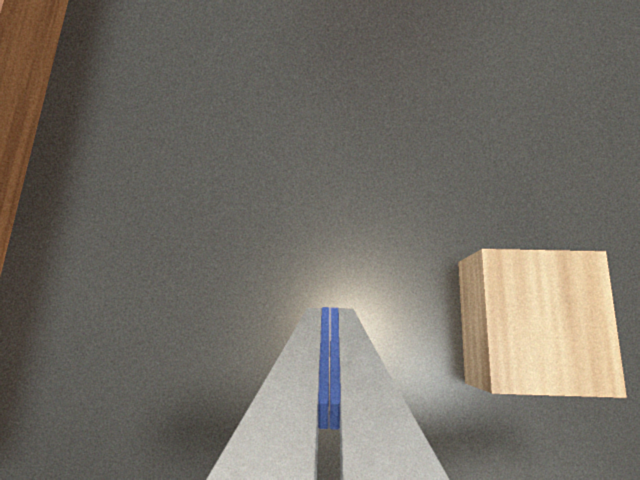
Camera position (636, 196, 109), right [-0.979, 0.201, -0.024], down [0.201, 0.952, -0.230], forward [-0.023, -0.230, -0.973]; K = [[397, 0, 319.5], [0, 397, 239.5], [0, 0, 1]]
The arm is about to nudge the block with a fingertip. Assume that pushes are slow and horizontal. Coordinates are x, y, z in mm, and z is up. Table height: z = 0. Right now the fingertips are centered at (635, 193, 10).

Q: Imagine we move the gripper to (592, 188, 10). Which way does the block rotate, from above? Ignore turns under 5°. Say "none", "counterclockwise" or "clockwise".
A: clockwise

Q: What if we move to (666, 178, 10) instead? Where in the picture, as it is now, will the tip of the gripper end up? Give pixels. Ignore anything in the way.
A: (197, 286)

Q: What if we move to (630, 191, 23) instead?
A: (352, 304)

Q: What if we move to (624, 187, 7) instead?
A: (369, 287)

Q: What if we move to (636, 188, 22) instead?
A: (323, 298)

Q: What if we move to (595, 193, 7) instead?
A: (484, 286)

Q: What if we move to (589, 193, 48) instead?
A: (625, 247)
